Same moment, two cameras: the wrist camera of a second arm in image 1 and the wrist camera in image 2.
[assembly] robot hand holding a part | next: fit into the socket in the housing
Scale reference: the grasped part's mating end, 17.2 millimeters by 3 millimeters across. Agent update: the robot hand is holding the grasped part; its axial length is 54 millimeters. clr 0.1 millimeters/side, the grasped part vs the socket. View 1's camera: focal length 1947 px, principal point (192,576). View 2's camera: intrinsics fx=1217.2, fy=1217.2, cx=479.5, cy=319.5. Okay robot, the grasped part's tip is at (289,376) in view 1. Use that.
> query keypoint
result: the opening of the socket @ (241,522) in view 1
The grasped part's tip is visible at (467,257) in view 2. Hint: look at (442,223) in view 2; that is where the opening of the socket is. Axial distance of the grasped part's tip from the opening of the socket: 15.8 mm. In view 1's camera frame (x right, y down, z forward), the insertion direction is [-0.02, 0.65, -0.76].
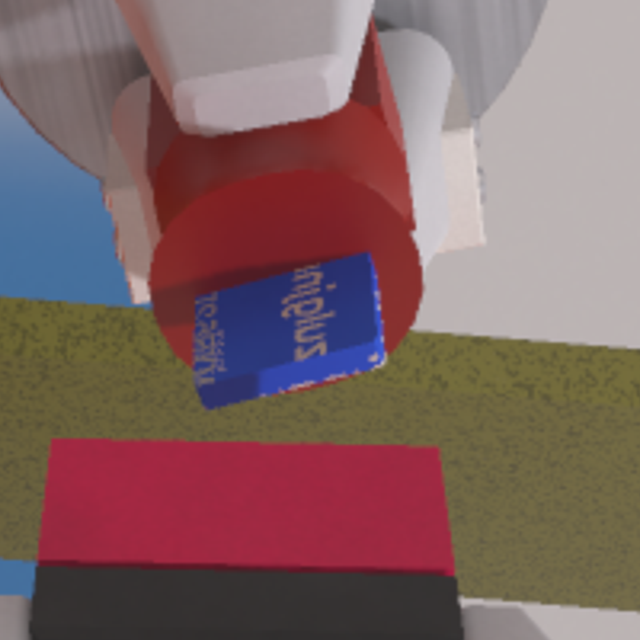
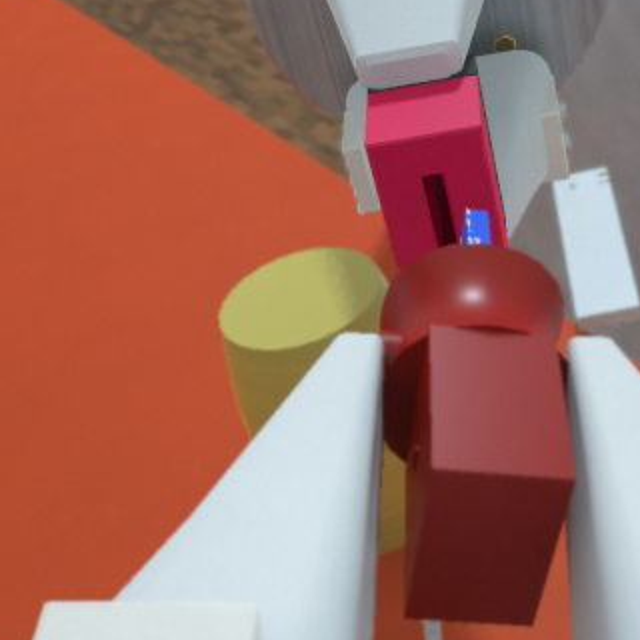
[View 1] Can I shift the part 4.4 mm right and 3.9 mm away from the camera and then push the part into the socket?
No. That move goes the wrong way. Twist the part 18.7° counterclockwise, as seen from its back end. Shift the part 4.4 mm left and 3.9 mm away from the camera. Then slide it straight in.

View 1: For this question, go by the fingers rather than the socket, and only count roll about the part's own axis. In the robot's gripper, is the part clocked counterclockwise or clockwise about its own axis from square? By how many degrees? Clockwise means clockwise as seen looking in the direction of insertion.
Clockwise, 7.2°

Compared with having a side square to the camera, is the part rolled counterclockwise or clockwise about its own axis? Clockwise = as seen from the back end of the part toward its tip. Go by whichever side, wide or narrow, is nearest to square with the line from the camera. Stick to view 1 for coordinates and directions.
Clockwise
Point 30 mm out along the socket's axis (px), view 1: (240,326)
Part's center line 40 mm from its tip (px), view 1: (280,158)
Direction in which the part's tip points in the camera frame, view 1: [-0.02, 0.65, -0.76]
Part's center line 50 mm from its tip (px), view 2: (484,522)
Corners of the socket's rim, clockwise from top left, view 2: (421,178), (442,175), (462,266), (443,269)
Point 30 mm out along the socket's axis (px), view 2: (447,348)
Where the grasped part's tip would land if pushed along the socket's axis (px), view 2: (463,197)
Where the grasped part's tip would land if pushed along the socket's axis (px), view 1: (293,485)

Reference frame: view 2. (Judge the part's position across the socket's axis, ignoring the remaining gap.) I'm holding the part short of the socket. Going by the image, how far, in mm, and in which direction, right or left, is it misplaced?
3.5 mm, right
